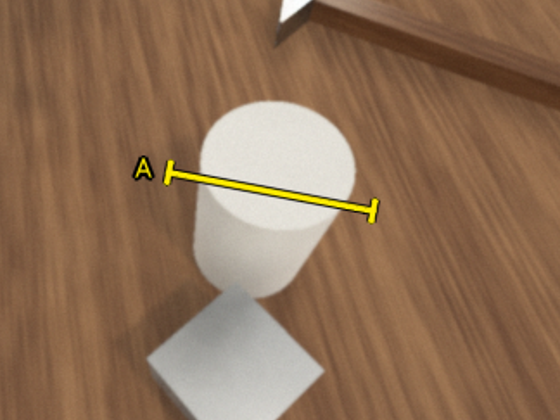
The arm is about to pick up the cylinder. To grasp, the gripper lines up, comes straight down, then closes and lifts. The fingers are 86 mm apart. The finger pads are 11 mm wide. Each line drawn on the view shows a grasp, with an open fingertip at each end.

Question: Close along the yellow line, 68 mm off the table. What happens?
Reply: It's held firmly, and lifts cleanly.
